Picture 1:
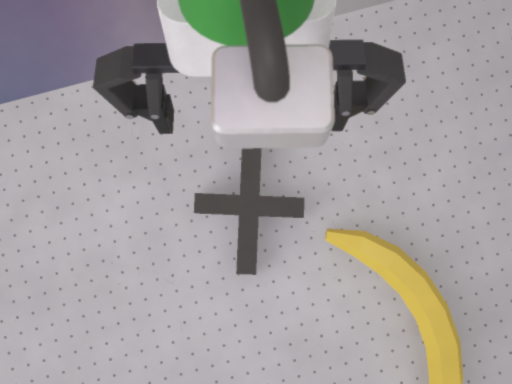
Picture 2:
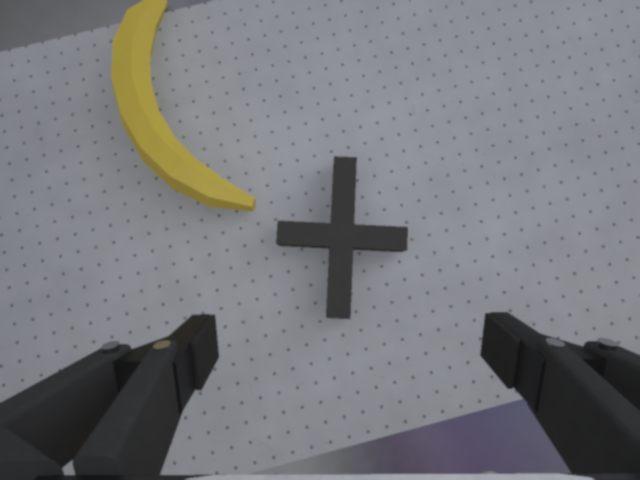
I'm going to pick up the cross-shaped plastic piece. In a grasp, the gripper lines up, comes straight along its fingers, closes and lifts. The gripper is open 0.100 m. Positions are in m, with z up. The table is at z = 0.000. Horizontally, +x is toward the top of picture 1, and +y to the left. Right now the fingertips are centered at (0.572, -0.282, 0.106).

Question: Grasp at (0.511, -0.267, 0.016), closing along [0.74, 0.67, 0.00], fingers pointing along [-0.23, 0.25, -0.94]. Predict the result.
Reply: It slips out as the fingers close.
